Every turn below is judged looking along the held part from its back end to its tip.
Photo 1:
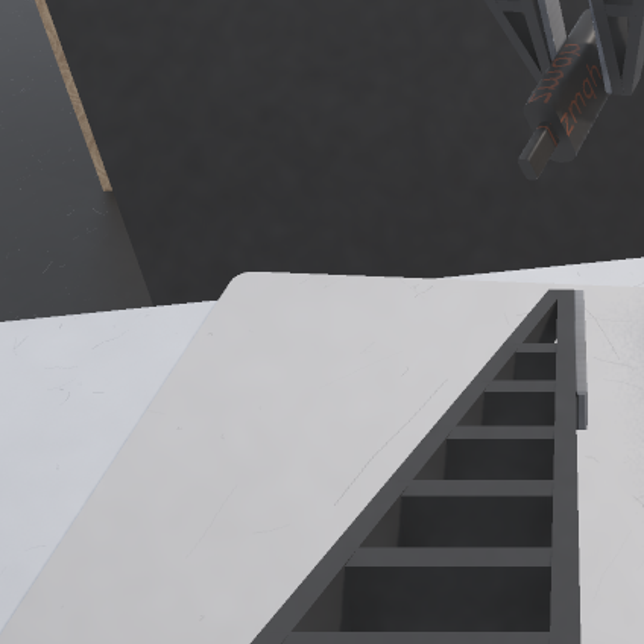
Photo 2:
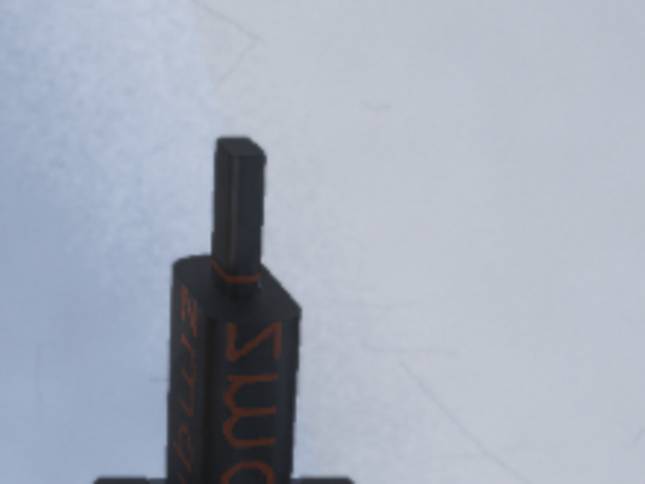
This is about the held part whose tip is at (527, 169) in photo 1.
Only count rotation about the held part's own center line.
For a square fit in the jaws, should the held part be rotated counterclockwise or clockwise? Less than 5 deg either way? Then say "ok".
Counterclockwise
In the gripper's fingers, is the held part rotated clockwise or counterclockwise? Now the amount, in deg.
Clockwise, 13 deg
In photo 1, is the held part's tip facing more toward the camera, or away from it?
Toward
